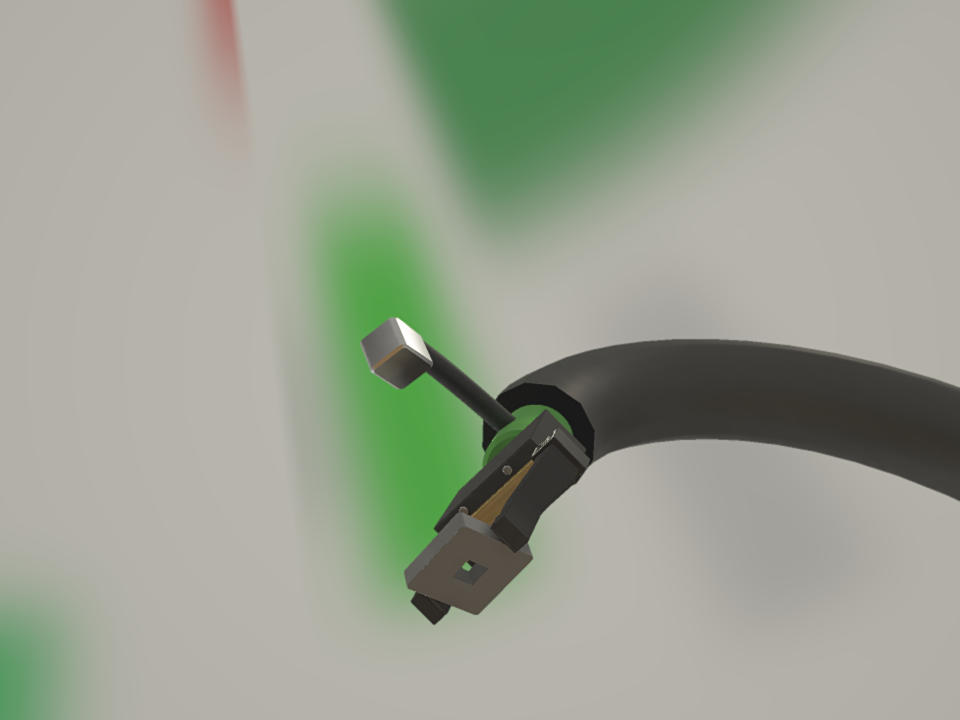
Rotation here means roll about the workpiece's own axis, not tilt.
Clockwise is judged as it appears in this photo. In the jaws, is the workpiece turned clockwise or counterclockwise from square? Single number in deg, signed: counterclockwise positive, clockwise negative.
5.1
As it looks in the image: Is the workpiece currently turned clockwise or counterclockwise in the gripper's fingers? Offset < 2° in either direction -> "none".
Counterclockwise
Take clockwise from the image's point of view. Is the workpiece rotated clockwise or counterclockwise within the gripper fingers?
Counterclockwise
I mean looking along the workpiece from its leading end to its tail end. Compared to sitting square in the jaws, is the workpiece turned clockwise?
No
